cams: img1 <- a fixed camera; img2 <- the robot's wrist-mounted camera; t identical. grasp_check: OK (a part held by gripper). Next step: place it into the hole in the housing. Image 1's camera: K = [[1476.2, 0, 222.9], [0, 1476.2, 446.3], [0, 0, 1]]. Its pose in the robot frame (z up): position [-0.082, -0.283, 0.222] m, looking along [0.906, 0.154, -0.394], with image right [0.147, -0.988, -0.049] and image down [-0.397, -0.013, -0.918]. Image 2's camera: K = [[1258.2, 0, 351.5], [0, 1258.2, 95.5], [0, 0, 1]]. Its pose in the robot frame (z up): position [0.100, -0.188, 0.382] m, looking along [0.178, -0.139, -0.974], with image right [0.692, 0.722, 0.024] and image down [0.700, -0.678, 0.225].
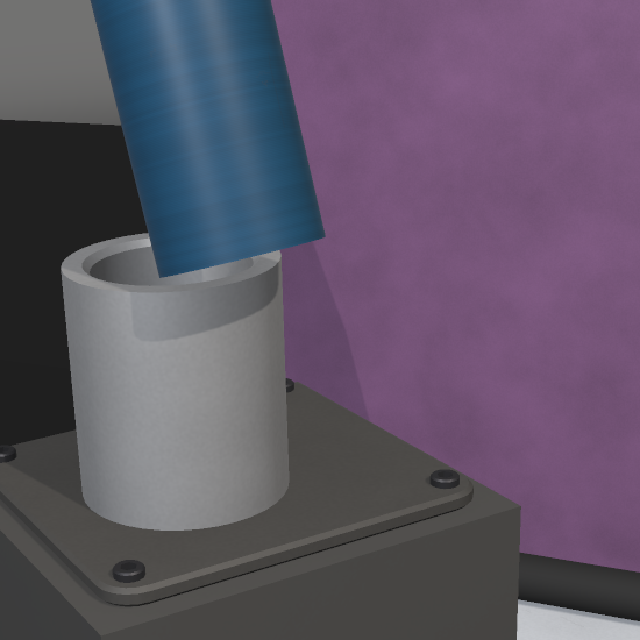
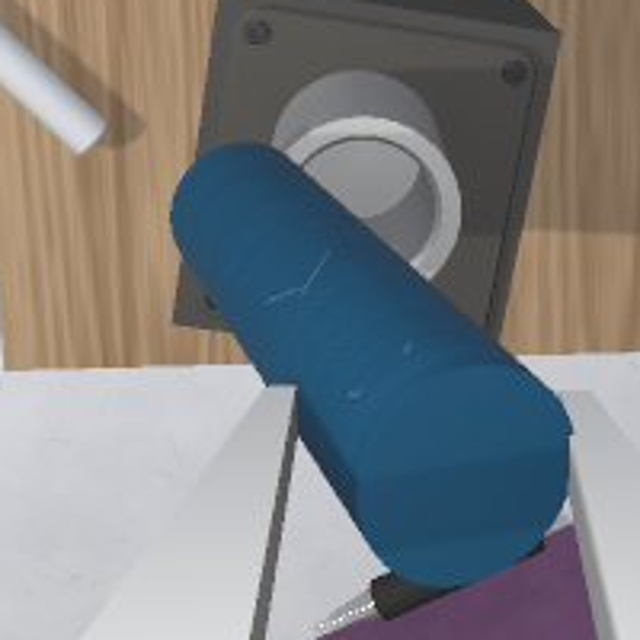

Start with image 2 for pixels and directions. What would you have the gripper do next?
Tilt the part's tail end 18° left, pivoting on its tip. Shift the part 22.8 mm right and 0.9 mm farther from the camera. Then push it straight in.
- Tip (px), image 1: [242, 257]
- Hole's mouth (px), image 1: [171, 259]
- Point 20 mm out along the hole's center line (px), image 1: [163, 143]
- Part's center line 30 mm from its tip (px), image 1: [196, 68]
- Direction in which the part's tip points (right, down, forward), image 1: [0.24, 0.96, 0.14]
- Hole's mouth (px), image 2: [362, 212]
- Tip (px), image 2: [241, 212]
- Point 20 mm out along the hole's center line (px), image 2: [366, 248]
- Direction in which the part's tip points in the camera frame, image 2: [-0.34, -0.21, 0.92]
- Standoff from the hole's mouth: 5.3 mm
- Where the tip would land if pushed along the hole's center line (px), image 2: [243, 203]
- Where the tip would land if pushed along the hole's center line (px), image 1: [243, 289]
